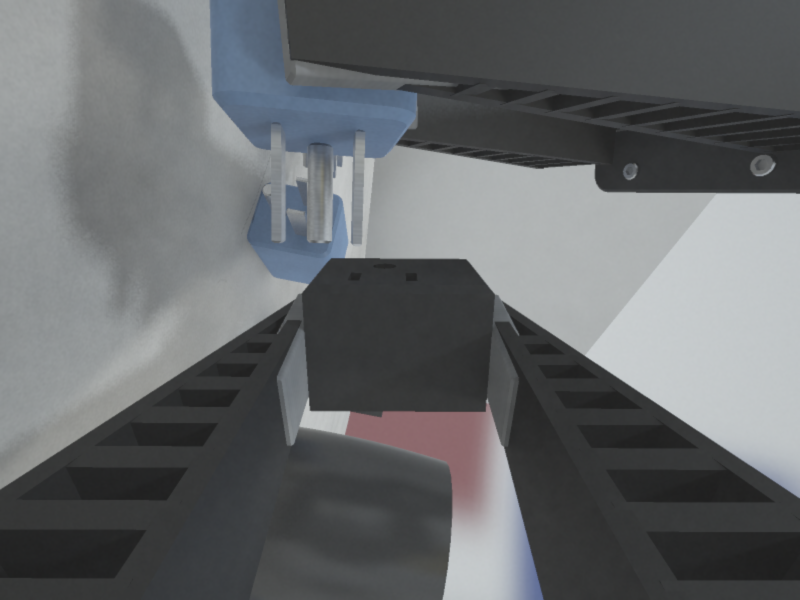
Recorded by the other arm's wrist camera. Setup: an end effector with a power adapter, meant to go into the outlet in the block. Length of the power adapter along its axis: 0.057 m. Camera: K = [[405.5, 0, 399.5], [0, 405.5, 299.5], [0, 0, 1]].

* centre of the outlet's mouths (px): (384, 271)
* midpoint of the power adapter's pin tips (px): (318, 243)
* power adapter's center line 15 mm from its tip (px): (319, 156)
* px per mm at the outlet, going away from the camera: 1.0
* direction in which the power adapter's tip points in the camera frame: [-0.04, 0.99, 0.15]
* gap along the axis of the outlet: 10.0 mm
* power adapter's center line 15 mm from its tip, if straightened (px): (314, 155)
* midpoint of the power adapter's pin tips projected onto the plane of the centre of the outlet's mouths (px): (321, 296)

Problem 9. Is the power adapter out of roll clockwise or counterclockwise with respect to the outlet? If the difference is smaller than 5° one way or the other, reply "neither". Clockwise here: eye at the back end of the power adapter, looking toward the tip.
counterclockwise

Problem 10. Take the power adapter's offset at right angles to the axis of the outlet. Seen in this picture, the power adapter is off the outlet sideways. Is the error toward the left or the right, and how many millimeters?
Toward the left, 13.1 mm

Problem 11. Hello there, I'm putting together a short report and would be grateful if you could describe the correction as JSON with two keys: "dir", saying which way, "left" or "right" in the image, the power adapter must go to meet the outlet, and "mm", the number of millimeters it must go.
{"dir": "right", "mm": 13.1}

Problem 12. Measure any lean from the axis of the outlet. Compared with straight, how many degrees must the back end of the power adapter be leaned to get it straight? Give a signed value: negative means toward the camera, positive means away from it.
-8°

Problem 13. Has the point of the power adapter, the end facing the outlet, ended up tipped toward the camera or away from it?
Toward the camera

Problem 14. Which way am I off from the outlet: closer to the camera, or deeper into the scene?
Closer to the camera.

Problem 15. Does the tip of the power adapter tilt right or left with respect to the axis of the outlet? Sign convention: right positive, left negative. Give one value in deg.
-3

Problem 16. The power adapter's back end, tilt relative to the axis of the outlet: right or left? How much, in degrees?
right, 3°
